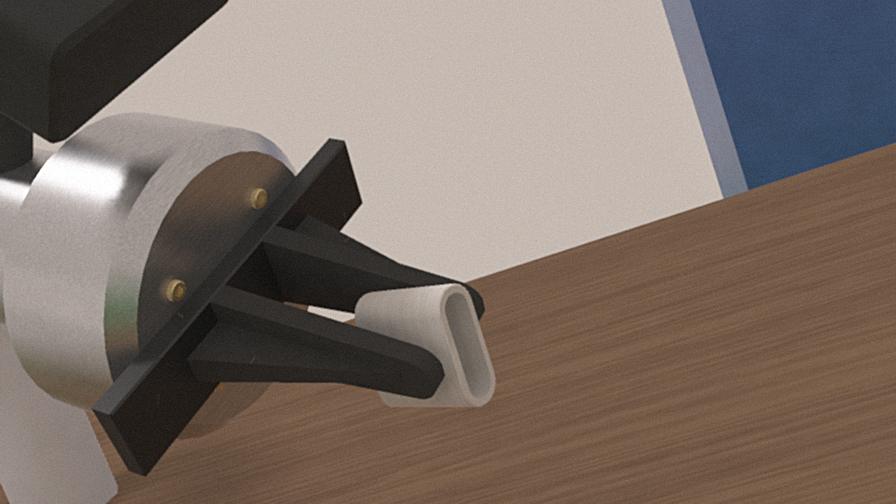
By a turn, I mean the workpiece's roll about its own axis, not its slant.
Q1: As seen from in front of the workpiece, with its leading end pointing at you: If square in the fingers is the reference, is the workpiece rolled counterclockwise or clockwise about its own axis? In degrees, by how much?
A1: clockwise, 21 deg
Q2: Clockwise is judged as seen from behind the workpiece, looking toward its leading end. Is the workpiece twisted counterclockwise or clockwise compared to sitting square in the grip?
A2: counterclockwise
